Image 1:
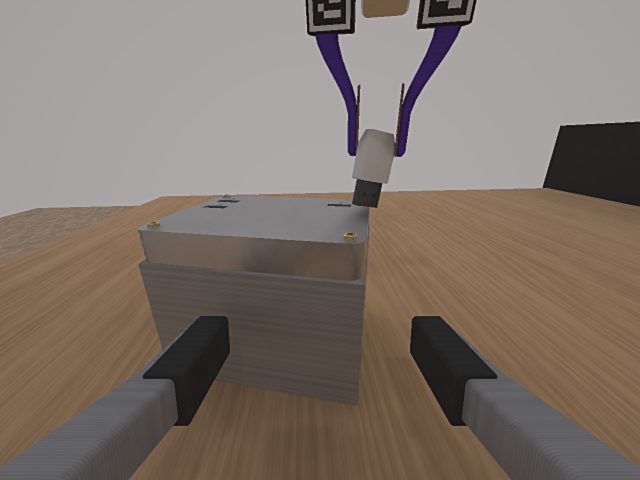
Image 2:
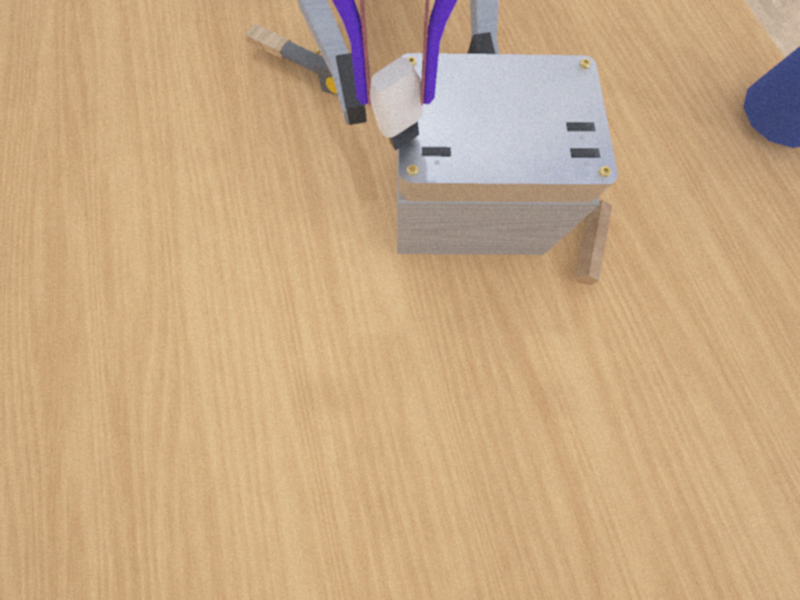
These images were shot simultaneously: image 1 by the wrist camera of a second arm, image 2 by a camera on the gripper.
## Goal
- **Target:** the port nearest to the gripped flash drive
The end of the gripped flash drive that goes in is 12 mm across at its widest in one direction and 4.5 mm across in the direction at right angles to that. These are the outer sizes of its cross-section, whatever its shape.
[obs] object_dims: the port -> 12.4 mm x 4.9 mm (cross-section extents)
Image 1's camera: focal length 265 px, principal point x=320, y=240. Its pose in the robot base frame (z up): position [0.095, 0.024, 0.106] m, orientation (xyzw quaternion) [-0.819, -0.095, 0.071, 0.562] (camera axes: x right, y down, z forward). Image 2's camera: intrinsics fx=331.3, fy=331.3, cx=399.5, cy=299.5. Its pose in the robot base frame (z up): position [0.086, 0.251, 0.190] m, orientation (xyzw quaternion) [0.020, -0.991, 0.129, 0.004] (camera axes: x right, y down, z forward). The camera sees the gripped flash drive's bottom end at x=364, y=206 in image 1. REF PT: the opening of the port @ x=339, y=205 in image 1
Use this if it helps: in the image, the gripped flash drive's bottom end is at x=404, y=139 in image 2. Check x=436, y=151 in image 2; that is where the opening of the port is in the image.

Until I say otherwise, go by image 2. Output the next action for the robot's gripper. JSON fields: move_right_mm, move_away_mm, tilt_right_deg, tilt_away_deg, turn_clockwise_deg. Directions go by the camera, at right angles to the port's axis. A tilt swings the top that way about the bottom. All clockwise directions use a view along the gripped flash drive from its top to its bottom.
{"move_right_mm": 13.5, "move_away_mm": -3.6, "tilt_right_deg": 8, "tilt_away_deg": 9, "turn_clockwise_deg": 31}
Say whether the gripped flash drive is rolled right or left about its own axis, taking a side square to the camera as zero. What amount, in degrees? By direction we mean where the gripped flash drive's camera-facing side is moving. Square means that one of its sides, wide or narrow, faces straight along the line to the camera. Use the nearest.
21 degrees right
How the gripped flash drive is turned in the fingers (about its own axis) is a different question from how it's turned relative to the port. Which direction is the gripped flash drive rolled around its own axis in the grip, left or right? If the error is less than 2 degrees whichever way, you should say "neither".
Right
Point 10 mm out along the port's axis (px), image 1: x=339, y=185
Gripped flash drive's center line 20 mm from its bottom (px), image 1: x=373, y=163
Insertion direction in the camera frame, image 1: [0.01, 0.93, 0.36]
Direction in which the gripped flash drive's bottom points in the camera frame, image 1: [-0.16, 0.95, 0.26]
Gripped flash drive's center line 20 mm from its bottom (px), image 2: x=398, y=105
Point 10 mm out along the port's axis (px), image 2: x=439, y=133
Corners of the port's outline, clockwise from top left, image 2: x=421, y=146, x=451, y=146, x=451, y=156, x=421, y=156
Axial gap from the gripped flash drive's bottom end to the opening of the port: 1.3 mm
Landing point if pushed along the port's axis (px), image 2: x=404, y=141
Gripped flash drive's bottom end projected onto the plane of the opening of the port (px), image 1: x=364, y=208
